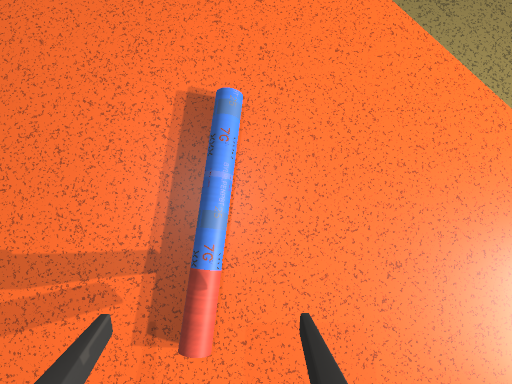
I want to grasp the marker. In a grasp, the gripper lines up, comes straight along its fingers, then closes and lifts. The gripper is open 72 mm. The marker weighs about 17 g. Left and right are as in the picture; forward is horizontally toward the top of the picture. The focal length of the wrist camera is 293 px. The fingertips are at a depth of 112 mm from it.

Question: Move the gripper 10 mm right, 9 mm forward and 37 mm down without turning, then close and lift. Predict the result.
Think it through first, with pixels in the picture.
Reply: Open fingertips: [164, 286] and [305, 286]
Their height above the table: 9 mm
Way in: clear.
The fingers overlap it by 11 mm from their tips.
Width at the pads: 15 mm
Once gripped, the pads press on it head-on.
Weight: about 17 g
Center of mass: [213, 212]
The pads can hold that.
Answer: It's held firmly, and lifts cleanly.
